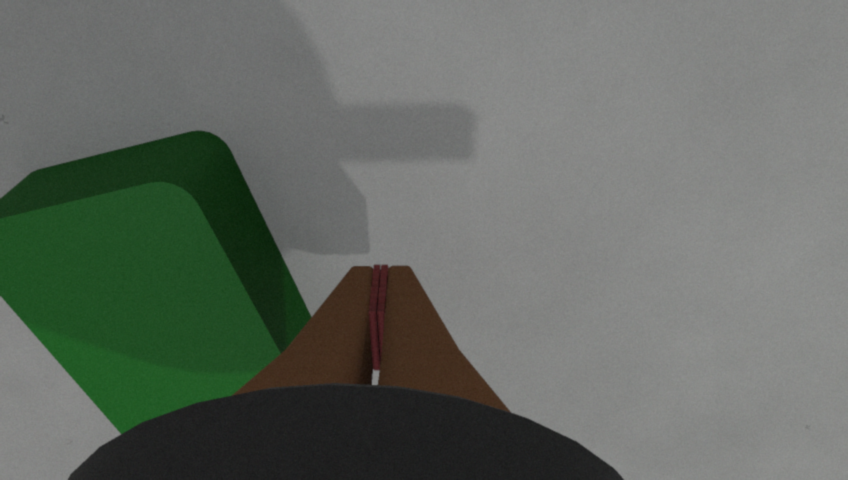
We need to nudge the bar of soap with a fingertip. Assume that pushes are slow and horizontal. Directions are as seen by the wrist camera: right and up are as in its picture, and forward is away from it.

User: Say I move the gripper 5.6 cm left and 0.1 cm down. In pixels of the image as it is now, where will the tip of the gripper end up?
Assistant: (148, 298)

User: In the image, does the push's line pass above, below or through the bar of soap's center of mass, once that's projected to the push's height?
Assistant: Above it

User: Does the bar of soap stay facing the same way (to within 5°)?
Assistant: No.

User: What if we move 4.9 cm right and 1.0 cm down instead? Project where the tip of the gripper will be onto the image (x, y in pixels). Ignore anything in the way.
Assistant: (586, 335)
